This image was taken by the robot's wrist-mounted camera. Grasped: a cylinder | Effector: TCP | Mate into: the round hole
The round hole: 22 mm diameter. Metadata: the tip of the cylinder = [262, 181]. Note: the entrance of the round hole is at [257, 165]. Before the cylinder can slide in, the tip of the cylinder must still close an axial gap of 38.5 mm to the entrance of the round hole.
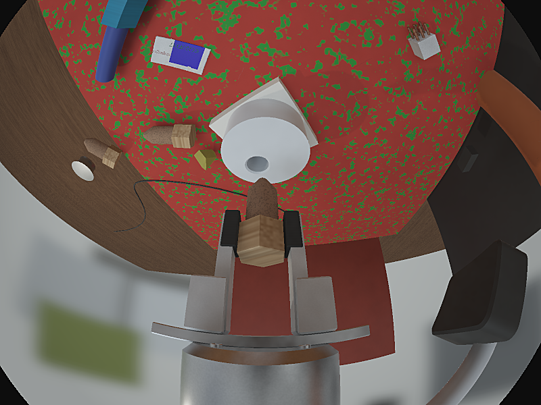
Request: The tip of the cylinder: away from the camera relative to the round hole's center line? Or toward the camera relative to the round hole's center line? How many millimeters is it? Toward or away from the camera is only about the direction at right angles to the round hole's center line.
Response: Toward, 22 mm

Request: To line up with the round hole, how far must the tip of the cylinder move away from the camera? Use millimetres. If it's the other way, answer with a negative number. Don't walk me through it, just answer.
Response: 22

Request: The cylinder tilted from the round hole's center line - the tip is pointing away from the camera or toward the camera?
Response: Away

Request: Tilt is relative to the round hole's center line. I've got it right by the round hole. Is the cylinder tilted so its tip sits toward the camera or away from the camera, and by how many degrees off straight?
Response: Tip away from the camera, 5.9°

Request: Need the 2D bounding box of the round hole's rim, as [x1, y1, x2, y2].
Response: [246, 157, 268, 173]

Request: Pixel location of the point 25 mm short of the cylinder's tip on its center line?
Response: [262, 206]

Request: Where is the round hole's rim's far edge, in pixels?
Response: [257, 173]

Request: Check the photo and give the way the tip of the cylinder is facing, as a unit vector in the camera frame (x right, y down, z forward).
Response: [0.00, -0.76, 0.65]

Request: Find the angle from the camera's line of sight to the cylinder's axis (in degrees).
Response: 43.7°

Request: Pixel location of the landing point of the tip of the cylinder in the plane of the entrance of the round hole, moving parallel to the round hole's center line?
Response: [263, 148]

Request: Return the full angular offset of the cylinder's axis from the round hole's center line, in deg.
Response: 5.9°
